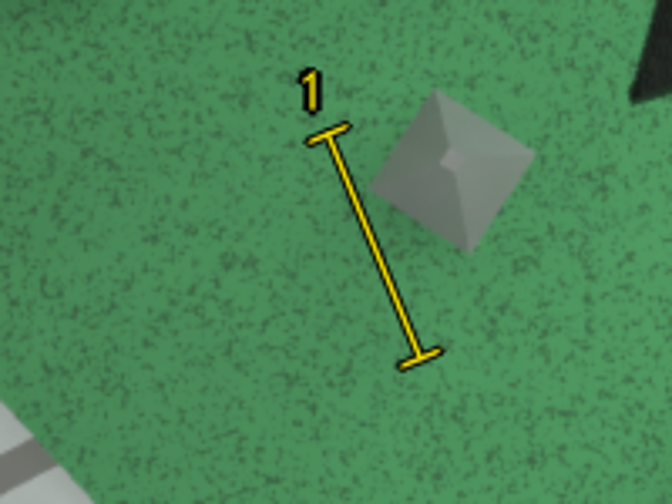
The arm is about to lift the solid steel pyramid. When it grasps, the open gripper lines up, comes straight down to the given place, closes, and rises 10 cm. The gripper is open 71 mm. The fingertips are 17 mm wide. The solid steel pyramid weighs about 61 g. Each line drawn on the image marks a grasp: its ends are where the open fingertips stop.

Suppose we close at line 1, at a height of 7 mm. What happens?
The fingers miss it, and close on air.
